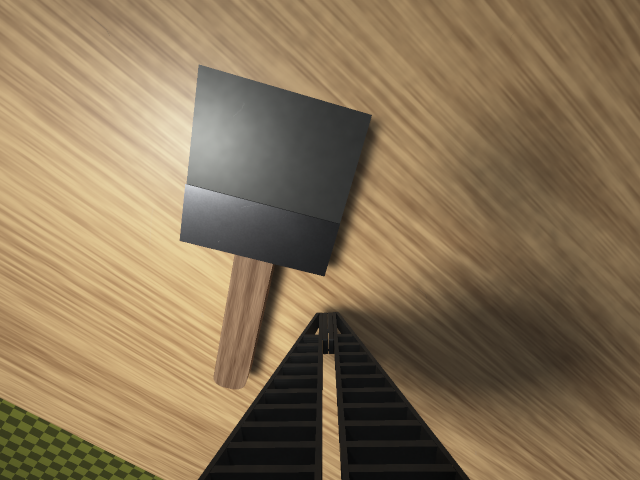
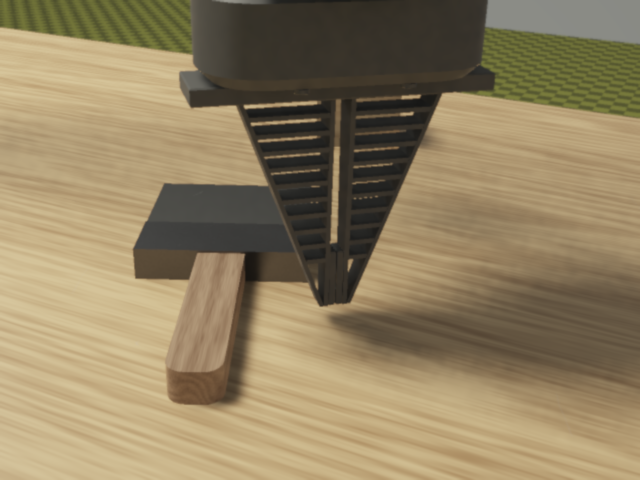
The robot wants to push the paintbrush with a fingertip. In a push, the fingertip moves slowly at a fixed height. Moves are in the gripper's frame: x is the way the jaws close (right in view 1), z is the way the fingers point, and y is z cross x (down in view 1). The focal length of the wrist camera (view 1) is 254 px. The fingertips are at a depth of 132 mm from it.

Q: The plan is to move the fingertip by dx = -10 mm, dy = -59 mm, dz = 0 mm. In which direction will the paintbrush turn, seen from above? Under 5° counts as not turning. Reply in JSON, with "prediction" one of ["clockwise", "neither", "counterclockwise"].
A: {"prediction": "counterclockwise"}
